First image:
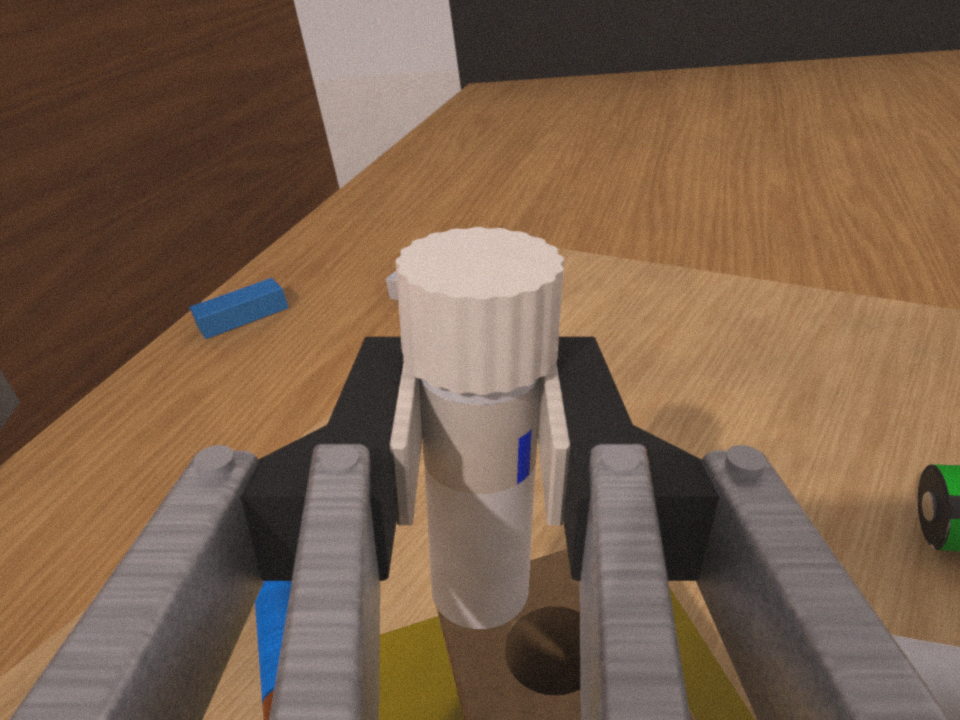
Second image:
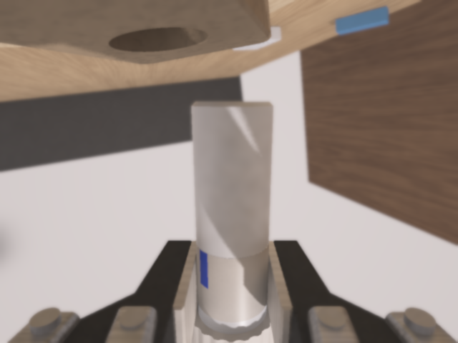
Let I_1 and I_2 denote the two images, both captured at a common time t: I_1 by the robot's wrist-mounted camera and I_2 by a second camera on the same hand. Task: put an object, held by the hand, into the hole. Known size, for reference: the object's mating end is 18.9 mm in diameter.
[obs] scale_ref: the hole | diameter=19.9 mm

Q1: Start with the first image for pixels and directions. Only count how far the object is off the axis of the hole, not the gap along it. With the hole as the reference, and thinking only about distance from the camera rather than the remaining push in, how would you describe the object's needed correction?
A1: Closer to the camera

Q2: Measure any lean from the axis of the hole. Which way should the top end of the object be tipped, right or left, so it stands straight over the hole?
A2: It should be tipped left.

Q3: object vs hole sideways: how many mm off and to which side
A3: 12.8 mm, left

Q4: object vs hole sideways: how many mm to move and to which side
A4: 12.8 mm, right
